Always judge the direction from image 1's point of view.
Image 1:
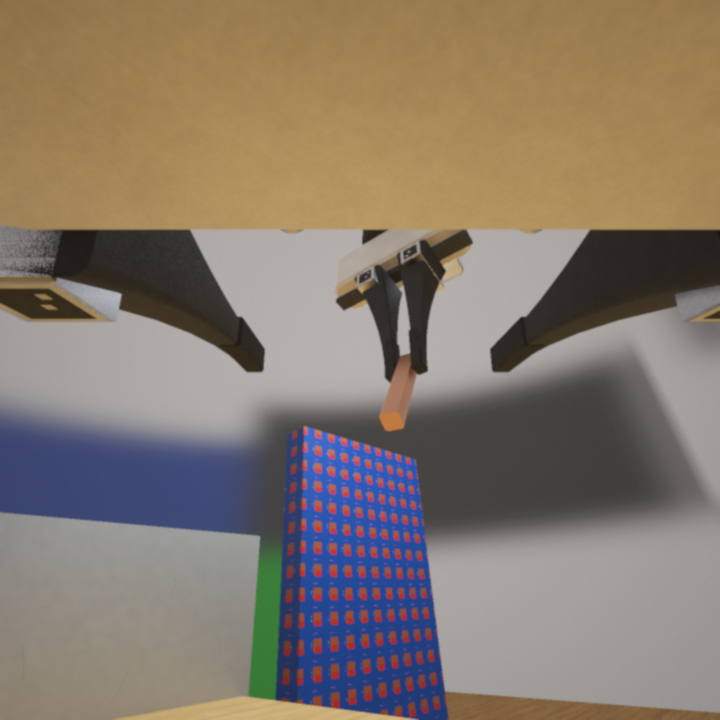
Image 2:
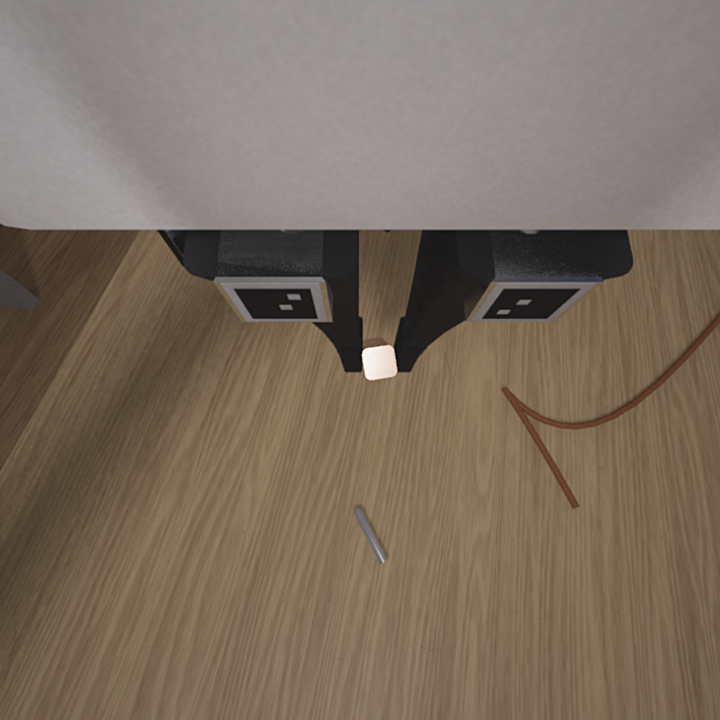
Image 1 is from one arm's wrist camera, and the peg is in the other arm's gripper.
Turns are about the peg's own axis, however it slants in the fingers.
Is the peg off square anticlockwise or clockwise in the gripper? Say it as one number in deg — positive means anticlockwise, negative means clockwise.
-9
